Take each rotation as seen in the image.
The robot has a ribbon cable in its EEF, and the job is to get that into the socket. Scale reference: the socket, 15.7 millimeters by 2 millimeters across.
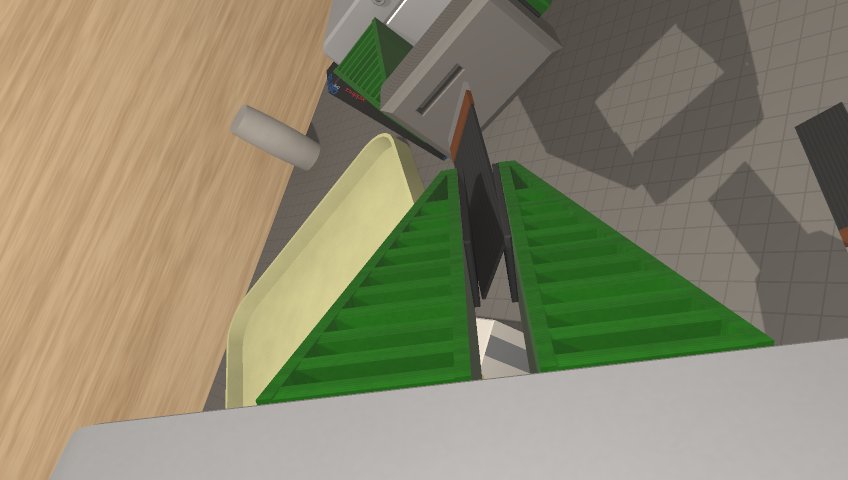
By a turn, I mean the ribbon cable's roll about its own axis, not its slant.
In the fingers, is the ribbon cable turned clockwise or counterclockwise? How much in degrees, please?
Clockwise, 21.4 degrees
